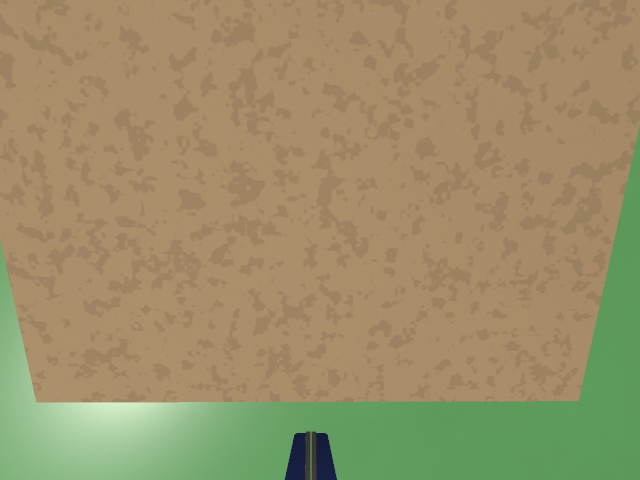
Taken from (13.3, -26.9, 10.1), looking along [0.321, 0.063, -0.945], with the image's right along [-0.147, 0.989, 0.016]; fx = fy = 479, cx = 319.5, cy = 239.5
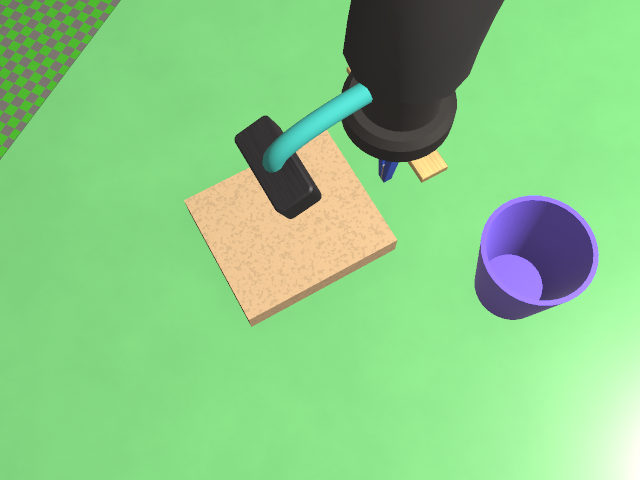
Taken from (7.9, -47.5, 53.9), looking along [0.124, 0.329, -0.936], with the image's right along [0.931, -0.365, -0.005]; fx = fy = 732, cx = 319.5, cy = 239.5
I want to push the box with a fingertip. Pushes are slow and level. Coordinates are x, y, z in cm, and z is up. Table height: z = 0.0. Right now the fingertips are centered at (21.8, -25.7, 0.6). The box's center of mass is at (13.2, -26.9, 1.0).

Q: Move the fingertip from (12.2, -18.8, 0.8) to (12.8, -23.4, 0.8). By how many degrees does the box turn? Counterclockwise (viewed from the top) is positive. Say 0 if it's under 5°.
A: 0
